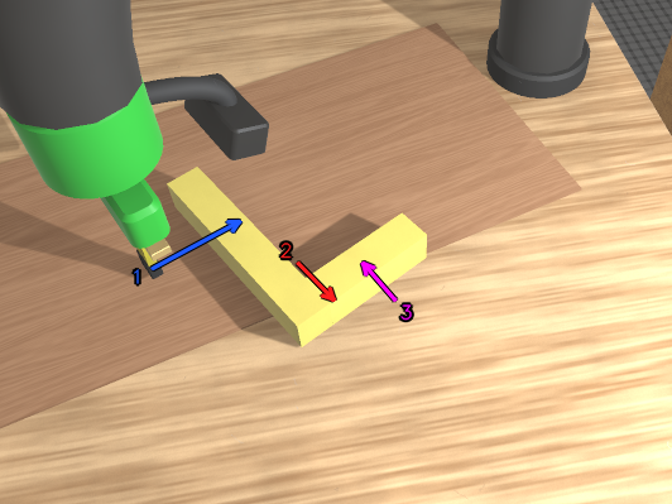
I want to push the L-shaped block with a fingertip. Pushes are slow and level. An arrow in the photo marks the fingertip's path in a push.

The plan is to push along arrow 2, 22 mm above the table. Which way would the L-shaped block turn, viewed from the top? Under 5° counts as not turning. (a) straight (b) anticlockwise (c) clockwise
a
